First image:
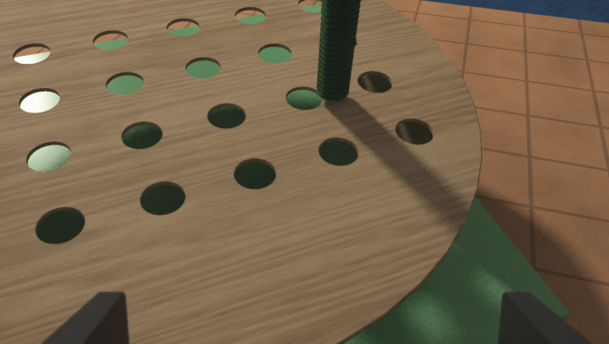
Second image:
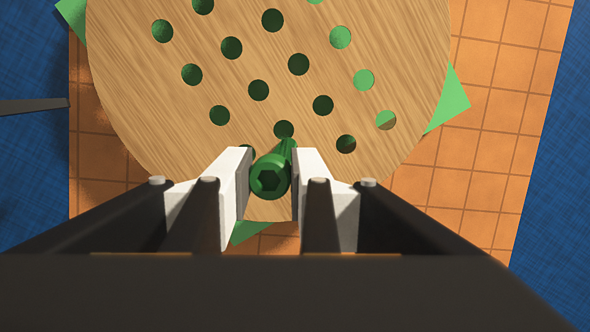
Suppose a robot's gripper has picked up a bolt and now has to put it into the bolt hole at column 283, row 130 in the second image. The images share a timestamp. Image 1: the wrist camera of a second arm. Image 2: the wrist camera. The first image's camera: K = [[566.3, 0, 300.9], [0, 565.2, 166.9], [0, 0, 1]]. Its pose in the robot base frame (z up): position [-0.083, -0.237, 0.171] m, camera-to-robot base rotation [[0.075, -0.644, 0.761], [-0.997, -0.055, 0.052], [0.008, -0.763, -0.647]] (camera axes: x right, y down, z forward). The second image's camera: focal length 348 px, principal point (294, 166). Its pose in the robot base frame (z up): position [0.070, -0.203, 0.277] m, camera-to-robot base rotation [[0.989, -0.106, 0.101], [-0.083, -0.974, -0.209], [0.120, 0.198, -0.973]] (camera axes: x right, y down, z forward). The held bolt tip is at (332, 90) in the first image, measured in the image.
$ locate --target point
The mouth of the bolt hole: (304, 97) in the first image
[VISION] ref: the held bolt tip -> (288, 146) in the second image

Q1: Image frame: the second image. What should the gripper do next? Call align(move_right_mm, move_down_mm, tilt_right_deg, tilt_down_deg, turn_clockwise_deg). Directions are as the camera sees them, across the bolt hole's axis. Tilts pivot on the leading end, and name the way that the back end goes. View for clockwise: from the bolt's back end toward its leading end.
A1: align(-2.9, -9.7, 7, 0, 0)
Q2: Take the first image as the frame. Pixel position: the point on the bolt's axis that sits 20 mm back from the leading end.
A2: (336, 48)
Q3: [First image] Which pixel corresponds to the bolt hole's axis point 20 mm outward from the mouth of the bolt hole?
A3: (307, 51)
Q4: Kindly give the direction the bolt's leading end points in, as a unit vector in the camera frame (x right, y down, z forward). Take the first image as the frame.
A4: [-0.03, 0.60, 0.80]
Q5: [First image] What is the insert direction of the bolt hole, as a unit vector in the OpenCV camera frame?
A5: [-0.05, 0.69, 0.72]
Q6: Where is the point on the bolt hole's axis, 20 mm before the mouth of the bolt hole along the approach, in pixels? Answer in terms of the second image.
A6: (283, 135)
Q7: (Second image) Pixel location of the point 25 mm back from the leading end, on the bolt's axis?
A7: (283, 154)
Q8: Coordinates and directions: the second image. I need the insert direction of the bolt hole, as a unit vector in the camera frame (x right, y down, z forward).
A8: [-0.02, -0.26, 0.97]
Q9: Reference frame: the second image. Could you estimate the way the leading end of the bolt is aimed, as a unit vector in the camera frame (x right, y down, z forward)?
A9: [0.10, -0.25, 0.96]
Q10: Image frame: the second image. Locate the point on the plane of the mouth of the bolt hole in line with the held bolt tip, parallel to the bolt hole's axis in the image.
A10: (288, 145)
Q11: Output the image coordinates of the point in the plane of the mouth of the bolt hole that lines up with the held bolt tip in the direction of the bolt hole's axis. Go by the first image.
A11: (331, 96)
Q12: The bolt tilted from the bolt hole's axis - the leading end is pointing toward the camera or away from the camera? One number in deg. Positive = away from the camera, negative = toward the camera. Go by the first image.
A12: 7
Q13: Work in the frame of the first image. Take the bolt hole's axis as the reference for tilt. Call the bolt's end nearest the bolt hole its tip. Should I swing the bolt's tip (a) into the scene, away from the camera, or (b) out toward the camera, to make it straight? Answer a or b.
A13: b
